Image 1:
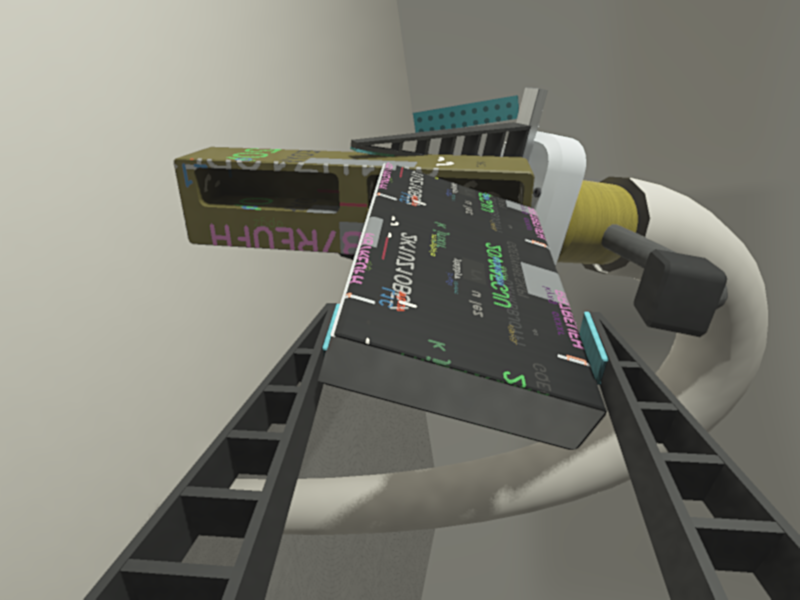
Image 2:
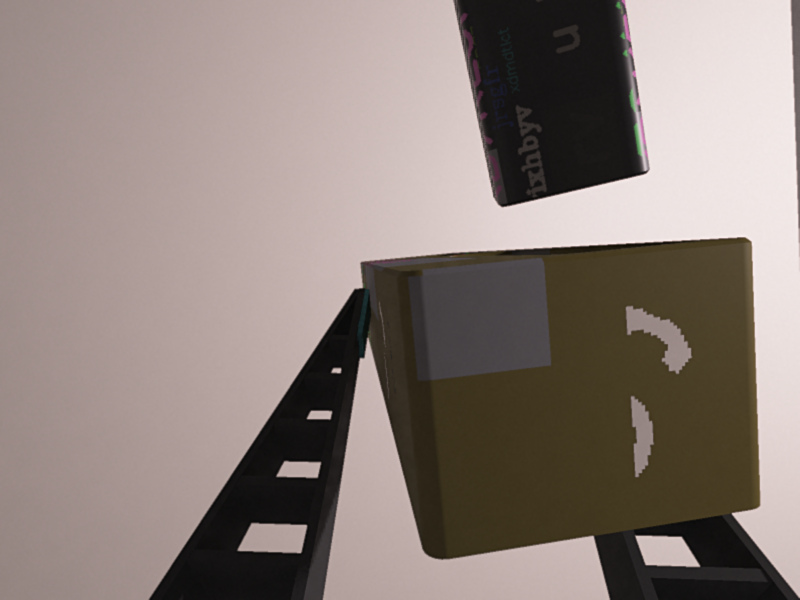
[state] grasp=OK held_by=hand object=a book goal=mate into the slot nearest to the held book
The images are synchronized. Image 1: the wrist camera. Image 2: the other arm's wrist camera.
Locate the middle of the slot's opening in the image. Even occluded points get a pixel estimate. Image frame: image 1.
(443, 198)

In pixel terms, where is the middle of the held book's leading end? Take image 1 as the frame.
(455, 203)

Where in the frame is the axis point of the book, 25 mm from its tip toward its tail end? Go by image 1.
(456, 232)

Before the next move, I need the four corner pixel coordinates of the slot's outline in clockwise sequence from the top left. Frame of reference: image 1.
(366, 174), (525, 180), (520, 222), (367, 215)

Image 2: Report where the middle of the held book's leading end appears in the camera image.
(542, 190)

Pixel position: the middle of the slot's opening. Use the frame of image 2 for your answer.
(530, 251)

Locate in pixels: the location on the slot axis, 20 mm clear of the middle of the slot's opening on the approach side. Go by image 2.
(522, 138)

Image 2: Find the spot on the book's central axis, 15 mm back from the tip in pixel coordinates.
(525, 98)

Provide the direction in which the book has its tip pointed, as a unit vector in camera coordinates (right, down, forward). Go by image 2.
[0.23, 0.96, 0.17]

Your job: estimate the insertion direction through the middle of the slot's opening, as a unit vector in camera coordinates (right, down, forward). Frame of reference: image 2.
[0.10, 0.99, 0.09]

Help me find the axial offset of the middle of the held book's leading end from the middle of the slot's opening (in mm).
10.0

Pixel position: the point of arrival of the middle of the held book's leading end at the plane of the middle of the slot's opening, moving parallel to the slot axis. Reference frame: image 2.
(546, 250)

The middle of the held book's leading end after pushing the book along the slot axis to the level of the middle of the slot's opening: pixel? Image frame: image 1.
(457, 197)

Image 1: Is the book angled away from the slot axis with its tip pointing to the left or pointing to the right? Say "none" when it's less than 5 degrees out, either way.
none

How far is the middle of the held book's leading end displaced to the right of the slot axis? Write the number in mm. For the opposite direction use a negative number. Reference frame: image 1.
+5.7

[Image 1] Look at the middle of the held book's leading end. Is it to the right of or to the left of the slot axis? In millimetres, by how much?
5.7 mm right

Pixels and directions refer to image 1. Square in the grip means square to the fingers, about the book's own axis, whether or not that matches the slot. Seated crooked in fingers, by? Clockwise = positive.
+17.6°

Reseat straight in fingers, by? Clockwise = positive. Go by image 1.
-17.6°

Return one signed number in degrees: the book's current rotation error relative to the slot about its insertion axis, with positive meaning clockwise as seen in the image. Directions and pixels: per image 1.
17.2

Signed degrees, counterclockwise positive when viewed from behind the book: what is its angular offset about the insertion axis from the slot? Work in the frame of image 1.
-17.2

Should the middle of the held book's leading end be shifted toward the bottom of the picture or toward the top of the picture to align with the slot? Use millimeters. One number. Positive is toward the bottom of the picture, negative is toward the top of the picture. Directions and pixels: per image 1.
+0.6

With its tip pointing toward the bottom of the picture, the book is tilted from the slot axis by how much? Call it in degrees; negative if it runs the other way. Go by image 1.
-8.5

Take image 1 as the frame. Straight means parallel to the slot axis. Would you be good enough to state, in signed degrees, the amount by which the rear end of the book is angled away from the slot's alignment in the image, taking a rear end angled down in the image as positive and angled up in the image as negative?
+8.5°
